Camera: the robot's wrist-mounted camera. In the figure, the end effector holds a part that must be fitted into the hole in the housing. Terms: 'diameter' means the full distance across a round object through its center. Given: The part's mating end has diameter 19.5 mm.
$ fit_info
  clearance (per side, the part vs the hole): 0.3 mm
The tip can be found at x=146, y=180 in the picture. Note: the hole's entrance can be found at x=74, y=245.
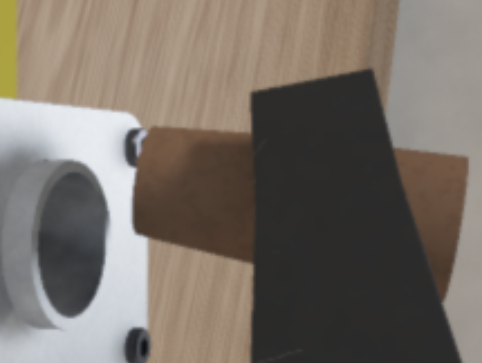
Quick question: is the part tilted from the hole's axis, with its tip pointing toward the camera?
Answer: yes

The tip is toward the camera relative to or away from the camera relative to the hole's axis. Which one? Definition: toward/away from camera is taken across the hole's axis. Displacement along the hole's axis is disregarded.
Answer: away

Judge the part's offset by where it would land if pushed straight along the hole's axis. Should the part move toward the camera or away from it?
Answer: toward

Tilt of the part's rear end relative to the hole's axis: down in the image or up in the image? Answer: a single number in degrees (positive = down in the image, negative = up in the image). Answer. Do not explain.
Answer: 8

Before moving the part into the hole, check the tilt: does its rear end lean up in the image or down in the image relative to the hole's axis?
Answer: down
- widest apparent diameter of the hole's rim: 146 px
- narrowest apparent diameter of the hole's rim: 69 px
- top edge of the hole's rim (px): x=75, y=172
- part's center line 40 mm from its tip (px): x=423, y=225
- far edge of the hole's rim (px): x=106, y=243
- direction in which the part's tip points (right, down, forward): [-0.97, -0.16, 0.16]
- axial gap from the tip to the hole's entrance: 5.1 mm
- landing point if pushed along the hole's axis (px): x=114, y=180
